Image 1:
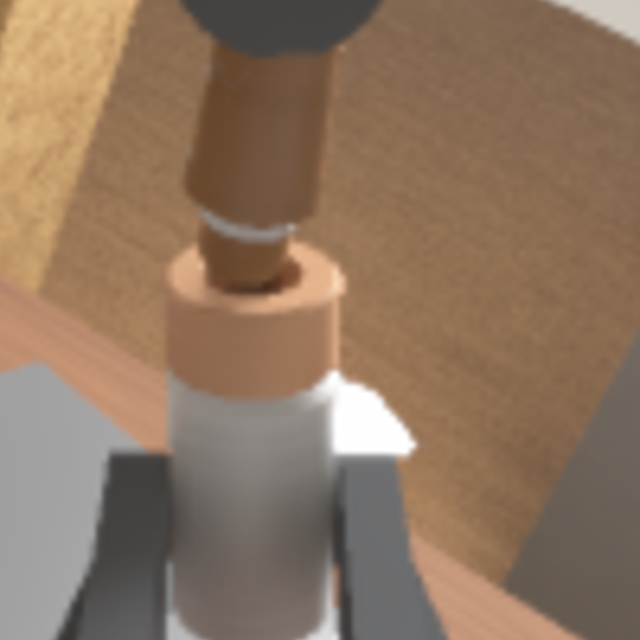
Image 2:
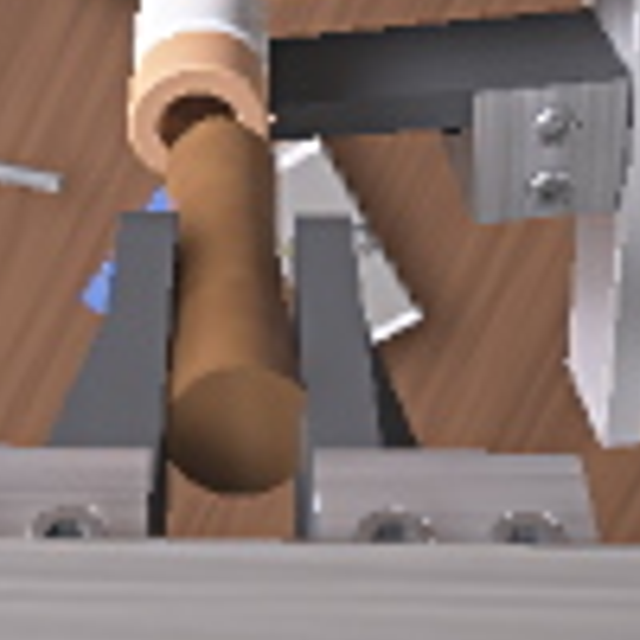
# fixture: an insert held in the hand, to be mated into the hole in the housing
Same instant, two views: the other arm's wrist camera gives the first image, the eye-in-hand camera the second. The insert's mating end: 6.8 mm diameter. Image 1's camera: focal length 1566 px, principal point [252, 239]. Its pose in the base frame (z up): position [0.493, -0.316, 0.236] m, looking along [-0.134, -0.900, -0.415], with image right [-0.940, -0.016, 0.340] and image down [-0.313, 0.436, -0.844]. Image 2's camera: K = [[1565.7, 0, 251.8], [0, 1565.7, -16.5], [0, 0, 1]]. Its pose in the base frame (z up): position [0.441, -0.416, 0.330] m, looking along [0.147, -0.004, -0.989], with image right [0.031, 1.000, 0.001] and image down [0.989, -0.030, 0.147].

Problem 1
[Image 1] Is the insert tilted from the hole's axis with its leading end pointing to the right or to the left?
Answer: Left
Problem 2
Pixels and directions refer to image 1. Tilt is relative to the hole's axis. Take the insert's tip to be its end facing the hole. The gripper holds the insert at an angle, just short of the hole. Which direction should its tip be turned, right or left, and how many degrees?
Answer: Right, 9 degrees
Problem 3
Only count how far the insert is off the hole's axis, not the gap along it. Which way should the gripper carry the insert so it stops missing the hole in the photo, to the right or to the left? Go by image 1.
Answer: It should carry it to the right.
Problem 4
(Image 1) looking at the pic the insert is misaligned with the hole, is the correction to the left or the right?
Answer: to the right
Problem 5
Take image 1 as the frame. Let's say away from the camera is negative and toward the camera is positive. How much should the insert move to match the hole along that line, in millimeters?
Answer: -1.9 mm
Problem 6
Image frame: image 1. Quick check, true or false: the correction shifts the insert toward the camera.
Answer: False
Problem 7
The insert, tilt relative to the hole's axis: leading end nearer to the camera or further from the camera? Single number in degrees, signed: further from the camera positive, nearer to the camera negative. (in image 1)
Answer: +3
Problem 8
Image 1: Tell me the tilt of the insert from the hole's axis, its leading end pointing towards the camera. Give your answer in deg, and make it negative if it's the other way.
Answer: -3
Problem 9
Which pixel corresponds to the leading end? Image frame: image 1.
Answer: [239, 265]
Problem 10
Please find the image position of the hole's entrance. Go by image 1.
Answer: [252, 273]
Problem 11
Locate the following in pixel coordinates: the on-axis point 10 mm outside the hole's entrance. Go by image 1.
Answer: [252, 152]
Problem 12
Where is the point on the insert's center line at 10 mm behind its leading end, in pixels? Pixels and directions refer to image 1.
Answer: [260, 145]
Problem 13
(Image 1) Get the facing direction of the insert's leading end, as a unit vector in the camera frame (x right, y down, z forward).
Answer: [-0.15, 0.87, 0.47]
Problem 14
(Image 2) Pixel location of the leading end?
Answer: [219, 144]
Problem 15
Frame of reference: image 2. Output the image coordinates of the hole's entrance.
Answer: [199, 127]
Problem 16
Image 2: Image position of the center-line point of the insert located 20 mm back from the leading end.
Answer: [227, 248]
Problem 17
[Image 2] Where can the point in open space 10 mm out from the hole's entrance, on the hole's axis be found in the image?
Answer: [197, 189]
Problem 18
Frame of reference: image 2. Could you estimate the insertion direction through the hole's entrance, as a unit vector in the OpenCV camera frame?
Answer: [-0.01, -0.47, 0.88]
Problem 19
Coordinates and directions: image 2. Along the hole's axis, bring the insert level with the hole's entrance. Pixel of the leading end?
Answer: [219, 134]
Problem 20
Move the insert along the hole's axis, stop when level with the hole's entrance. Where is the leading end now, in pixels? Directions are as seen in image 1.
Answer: [239, 284]
